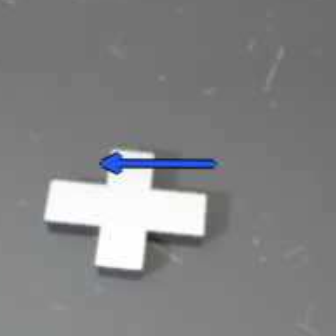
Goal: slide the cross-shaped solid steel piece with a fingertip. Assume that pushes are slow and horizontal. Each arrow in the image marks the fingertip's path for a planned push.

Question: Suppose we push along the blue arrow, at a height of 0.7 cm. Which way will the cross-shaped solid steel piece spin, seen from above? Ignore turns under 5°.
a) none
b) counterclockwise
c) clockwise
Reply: b
